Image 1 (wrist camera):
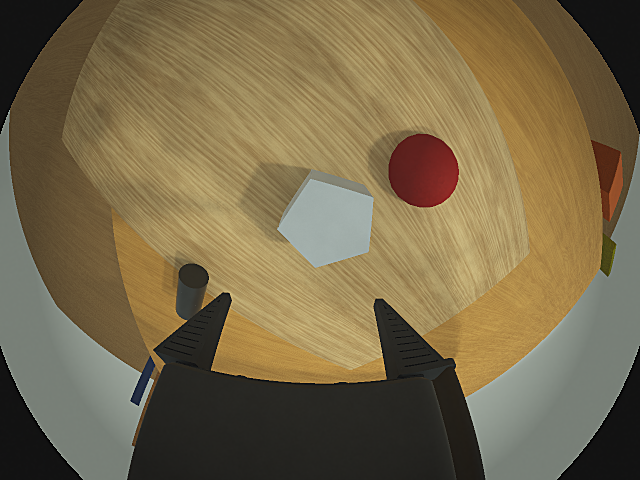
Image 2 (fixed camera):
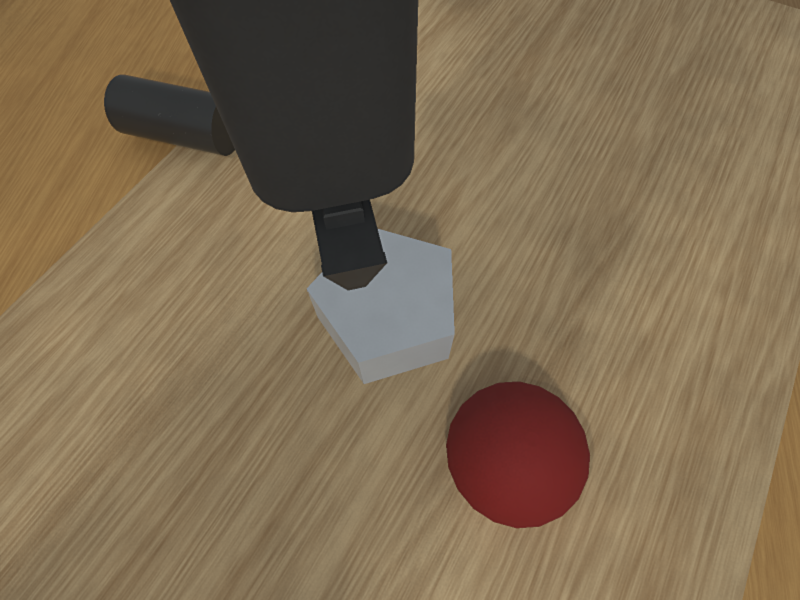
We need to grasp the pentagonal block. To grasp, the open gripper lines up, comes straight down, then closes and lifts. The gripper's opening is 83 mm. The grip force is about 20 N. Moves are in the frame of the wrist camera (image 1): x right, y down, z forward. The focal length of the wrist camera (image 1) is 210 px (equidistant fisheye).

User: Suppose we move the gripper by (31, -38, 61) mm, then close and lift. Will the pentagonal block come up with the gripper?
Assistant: No

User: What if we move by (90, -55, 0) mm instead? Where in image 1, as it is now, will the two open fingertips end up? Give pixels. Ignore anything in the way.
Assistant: (388, 200) and (490, 212)

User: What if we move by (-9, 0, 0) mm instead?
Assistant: (217, 295) and (359, 303)

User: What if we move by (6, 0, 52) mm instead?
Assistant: (263, 280) and (365, 283)

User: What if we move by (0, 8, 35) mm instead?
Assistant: (250, 295) and (361, 299)
